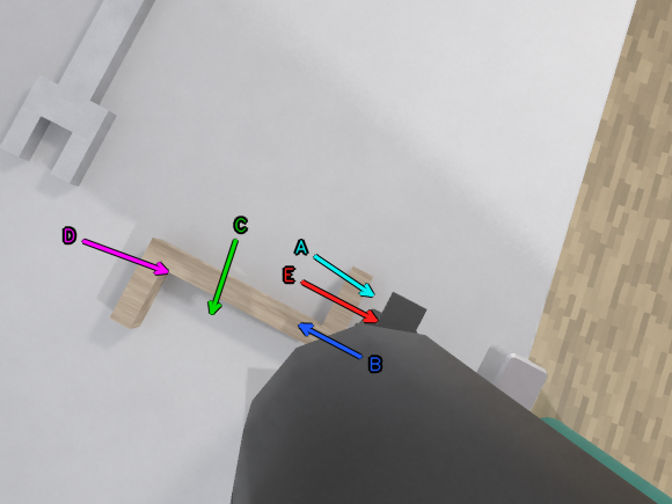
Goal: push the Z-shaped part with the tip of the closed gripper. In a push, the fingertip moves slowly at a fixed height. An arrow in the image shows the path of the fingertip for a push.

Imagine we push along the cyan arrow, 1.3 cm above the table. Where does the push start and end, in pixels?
From (315, 256) to (371, 294)

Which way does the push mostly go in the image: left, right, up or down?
right

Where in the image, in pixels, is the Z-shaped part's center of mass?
(244, 296)

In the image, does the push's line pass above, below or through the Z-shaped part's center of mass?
Above it

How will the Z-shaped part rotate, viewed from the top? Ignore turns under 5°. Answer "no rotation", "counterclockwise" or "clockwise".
clockwise
